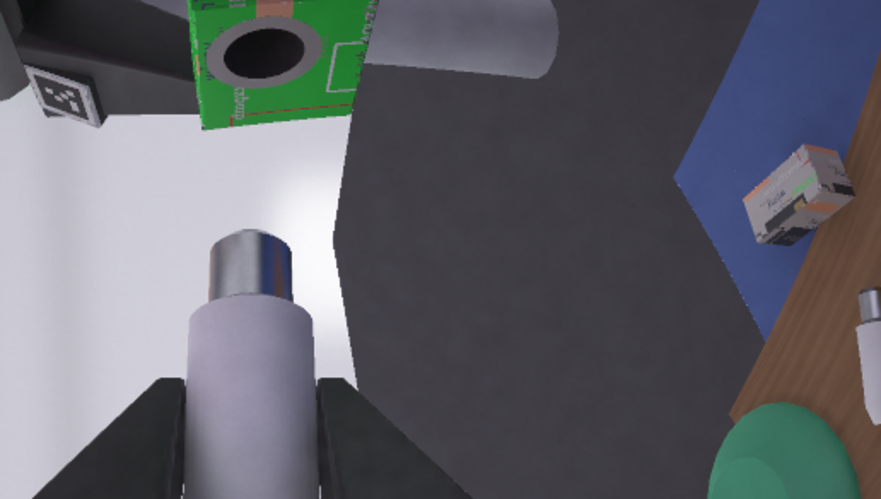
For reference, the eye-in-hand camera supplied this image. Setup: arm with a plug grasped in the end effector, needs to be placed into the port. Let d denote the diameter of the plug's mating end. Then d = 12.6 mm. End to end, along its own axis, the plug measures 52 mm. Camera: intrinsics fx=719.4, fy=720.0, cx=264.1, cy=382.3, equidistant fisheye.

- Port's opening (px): (264, 54)
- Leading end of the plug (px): (250, 244)
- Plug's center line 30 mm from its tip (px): (251, 430)
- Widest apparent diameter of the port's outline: 82 px
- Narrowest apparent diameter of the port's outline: 49 px
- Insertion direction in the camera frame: [-0.15, -0.97, 0.21]
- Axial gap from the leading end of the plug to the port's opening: 28.2 mm
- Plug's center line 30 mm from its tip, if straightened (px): (281, 436)
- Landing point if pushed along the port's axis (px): (227, 97)
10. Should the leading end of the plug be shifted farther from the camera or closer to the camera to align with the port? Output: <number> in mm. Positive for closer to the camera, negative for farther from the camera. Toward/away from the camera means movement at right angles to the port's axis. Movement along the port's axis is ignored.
10.1
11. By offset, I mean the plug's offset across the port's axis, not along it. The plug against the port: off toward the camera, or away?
away
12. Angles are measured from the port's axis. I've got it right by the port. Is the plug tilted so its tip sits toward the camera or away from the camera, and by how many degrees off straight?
Tip away from the camera, 11°
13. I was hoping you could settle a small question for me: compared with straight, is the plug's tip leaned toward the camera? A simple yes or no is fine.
No
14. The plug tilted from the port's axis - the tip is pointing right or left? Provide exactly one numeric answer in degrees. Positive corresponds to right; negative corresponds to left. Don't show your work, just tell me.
7
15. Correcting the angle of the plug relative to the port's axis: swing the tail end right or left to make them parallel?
Right
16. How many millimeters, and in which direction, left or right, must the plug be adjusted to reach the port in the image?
7.2 mm, right
